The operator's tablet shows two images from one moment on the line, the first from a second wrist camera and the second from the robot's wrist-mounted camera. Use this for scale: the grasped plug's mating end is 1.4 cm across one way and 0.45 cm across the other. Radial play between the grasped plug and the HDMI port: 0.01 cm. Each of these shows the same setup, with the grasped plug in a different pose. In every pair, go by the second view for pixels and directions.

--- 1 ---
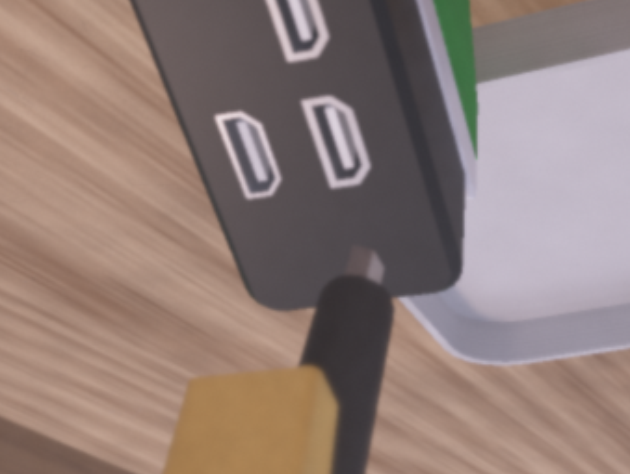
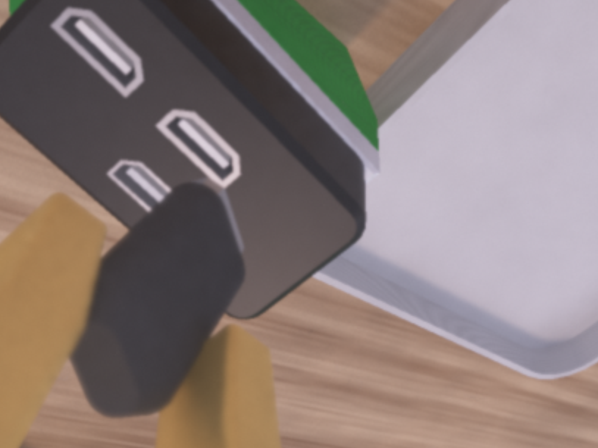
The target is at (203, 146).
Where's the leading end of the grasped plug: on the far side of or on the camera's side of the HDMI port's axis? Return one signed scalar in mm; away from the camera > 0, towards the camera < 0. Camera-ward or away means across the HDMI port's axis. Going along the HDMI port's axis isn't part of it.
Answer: -2.3
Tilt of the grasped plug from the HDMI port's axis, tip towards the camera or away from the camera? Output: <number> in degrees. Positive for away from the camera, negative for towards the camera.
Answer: 7
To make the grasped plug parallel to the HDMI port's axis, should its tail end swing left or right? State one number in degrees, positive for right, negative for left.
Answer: 10
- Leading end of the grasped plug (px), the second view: (220, 220)
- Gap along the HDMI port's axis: 28.2 mm

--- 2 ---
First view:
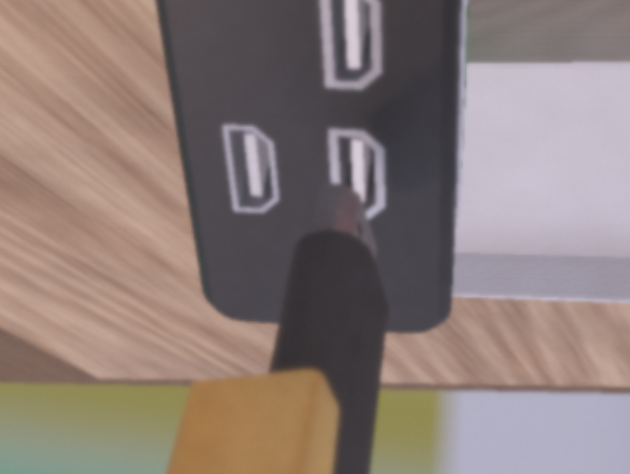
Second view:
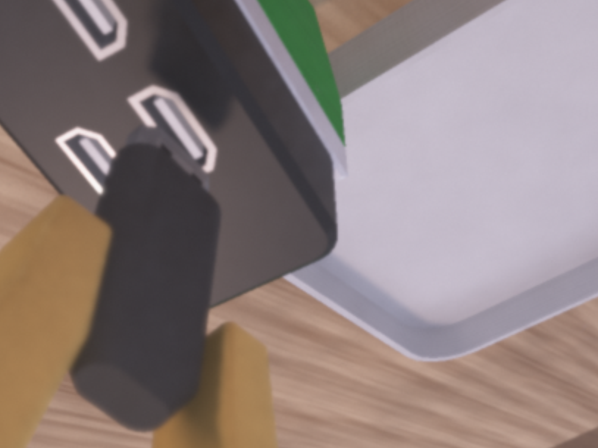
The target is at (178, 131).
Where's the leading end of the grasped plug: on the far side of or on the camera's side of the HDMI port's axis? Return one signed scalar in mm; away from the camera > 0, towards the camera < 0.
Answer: 0.1
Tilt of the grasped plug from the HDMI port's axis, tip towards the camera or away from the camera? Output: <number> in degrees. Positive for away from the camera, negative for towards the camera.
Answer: 0
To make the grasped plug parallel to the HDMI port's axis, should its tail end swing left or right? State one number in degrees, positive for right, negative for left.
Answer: 1
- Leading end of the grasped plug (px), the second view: (173, 158)
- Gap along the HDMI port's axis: 7.6 mm
